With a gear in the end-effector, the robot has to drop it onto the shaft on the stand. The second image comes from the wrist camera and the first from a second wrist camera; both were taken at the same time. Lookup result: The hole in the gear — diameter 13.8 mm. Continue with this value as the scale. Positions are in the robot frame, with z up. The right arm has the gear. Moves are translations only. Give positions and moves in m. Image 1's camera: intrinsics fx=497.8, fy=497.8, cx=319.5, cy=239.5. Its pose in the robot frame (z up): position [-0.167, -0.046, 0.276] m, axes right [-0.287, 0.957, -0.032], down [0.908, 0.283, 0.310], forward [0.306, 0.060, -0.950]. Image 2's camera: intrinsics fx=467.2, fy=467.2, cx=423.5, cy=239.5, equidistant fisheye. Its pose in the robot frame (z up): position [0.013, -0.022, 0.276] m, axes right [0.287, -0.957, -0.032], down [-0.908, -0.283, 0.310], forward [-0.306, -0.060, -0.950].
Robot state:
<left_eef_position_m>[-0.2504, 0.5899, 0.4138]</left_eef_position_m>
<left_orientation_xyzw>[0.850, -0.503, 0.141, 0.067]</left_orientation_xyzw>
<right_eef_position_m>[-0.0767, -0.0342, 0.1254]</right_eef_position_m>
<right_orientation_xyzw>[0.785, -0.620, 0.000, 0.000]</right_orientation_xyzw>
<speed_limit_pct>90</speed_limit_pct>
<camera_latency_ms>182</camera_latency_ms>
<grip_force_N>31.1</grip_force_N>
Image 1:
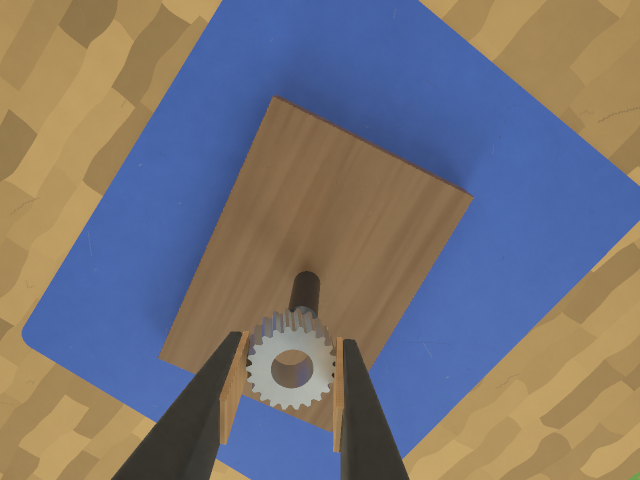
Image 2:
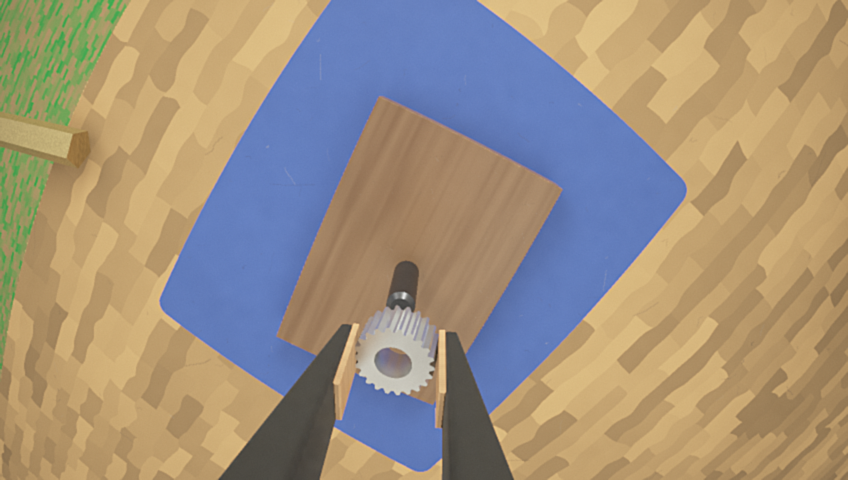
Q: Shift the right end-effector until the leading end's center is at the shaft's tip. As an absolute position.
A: [-0.0751, -0.0314, 0.1027]
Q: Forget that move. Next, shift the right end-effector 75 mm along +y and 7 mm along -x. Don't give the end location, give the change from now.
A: [-0.0070, 0.0750, 0.0000]
